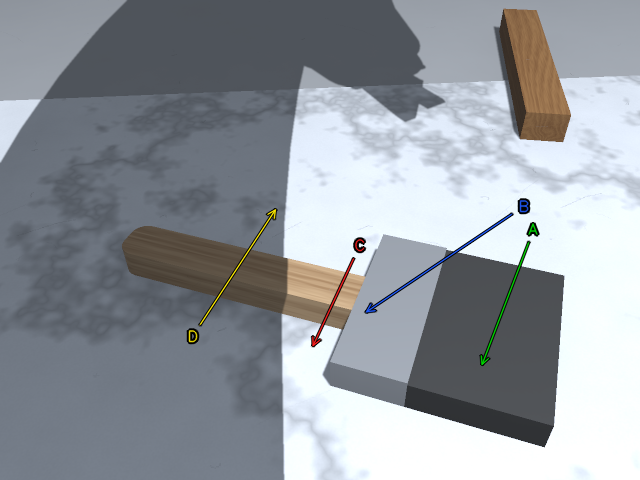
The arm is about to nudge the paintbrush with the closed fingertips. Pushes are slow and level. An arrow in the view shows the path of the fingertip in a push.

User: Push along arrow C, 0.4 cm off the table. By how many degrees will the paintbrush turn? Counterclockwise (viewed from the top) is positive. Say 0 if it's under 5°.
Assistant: 28
